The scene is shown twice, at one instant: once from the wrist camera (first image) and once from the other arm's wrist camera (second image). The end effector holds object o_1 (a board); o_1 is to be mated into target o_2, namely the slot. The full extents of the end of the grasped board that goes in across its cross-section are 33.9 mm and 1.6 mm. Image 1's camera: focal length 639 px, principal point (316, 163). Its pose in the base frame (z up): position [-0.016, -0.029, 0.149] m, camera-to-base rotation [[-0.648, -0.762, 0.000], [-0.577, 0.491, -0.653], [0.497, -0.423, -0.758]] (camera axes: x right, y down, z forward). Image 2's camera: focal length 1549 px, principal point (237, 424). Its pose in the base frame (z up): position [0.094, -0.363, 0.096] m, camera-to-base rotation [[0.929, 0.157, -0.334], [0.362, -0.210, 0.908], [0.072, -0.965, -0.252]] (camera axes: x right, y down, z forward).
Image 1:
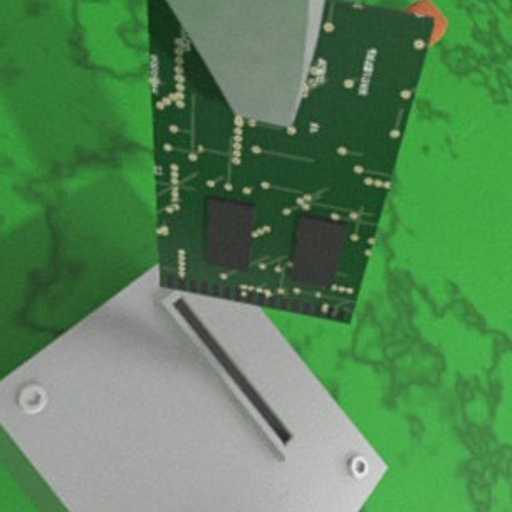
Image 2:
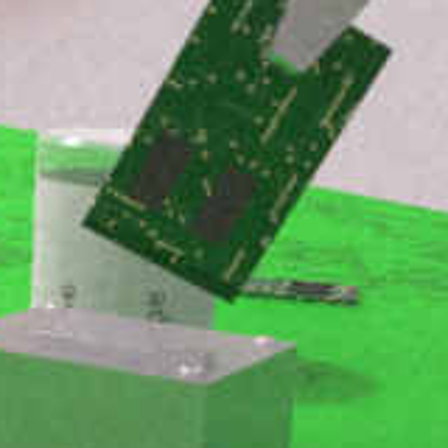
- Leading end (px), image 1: (255, 302)
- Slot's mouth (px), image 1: (233, 369)
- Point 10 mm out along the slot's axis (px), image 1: (255, 360)
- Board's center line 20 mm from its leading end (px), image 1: (264, 224)
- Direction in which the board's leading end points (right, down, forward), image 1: [-0.13, 0.75, 0.65]
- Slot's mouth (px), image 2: (123, 340)
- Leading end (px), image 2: (157, 264)
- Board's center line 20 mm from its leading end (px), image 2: (207, 181)
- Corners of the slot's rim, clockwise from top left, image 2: (47, 329), (52, 328), (202, 352), (197, 354)
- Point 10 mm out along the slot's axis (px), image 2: (125, 292)
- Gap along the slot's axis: 17.1 mm
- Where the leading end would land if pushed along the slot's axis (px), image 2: (152, 349)
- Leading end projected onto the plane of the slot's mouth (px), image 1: (218, 325)
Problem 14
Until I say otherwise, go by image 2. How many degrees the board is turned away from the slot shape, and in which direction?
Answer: 29.0° counterclockwise
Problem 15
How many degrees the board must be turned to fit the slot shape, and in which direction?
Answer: 29.0° clockwise
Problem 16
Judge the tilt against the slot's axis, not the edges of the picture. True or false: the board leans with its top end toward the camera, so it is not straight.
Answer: True
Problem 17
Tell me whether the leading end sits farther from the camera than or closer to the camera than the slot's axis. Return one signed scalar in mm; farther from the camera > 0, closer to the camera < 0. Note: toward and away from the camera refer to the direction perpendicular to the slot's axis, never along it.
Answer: -6.7
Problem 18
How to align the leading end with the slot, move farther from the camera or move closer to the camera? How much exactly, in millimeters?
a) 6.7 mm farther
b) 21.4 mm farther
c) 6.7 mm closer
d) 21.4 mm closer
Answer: a
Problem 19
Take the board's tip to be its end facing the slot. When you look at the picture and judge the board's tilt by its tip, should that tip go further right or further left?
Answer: The tip should go further right.
